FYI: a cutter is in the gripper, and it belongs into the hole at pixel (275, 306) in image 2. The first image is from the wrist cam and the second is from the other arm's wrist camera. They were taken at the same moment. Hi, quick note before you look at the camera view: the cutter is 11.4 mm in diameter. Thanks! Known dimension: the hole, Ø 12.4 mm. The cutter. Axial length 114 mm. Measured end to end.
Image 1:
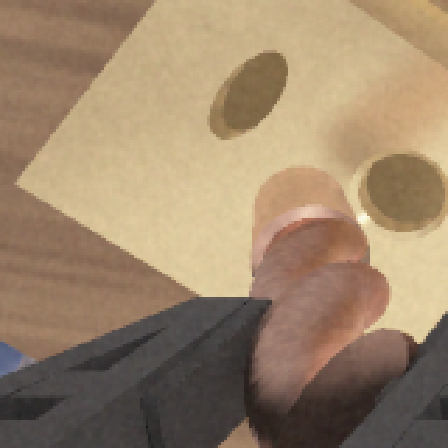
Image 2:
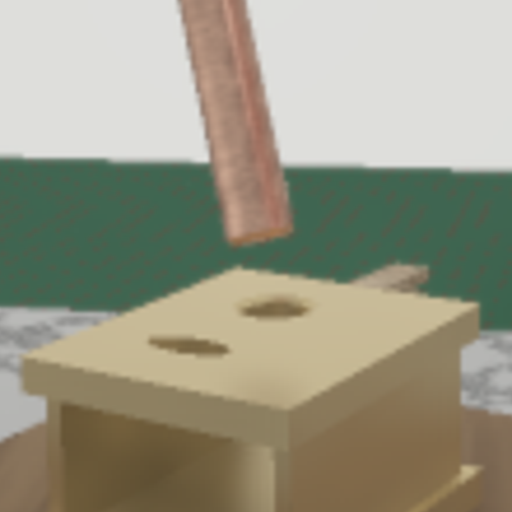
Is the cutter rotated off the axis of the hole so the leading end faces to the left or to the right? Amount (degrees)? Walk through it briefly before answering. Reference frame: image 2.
Leading end at (261, 240)
30 mm back along its center line: (224, 62)
If it were straight, that would be at (257, 58)
The difference has a component of 33.8 px to the left
At about 6.05 px/mm, that's 33.8 / 6.05 = 5.6 mm
Its back end leans asin(5.6 / 30) = 11° that way, so its leading end points to the right
So: Right, 11°
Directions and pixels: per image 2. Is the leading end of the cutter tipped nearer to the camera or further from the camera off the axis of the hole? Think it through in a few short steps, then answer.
If it were straight, the cutter would be seen about 76° from end-on
It's seen about 93° from end-on
Its back end leans 93 - 76 = 17° further from the camera, so its leading end points nearer to the camera
So: Nearer
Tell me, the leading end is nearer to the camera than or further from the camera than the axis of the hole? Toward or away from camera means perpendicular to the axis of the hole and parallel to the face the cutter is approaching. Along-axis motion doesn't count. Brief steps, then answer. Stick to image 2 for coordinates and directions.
Image 2: leading end at (261, 240), hole at (275, 306)
Image 1: leading end at (300, 206), hole at (400, 195)
Let g be the gap along the axis, d the offset away from image 2's camera, and s the offset to the right in image 2
s ≈ -2.0 mm
In image 2 it looks 10.7 mm out along the axis: 0.96 g + 0.27 d = 10.7
In image 1 it looks -9.7 mm across the axis (right is positive): 0.84 d + 0.54 s = -9.7
Solving: g = 14.0 mm, d = -10.3 mm
So: Nearer
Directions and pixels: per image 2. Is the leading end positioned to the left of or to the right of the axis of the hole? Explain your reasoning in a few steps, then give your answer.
Leading end at (261, 240), hole at (275, 306)
Gap along the axis ≈ 14.0 mm
Pushed straight in, it lands at (263, 324)
Its miss has a component of 11.9 px to the left
Scale that way ≈ 5.97 px/mm
Offset = 11.9 / 5.97 = 2.0 mm
So: Left
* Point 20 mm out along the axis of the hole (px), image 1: (368, 237)
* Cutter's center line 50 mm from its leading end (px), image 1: (311, 258)
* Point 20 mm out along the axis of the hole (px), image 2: (272, 190)
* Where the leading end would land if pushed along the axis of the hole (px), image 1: (328, 178)
